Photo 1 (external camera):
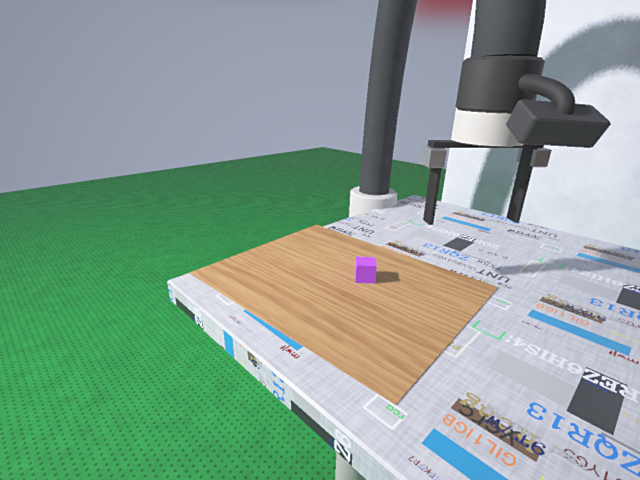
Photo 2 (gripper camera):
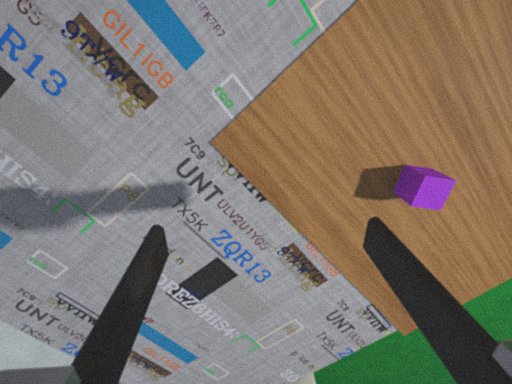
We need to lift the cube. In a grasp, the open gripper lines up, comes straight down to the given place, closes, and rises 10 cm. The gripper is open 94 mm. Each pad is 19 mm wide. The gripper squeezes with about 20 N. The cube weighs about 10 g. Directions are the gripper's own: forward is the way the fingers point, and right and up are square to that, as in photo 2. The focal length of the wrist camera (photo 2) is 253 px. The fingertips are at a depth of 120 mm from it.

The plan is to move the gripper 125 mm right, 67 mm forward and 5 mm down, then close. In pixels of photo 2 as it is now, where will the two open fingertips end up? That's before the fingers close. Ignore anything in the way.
(364, 184) and (486, 181)

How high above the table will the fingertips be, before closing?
3 mm

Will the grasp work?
Yes.
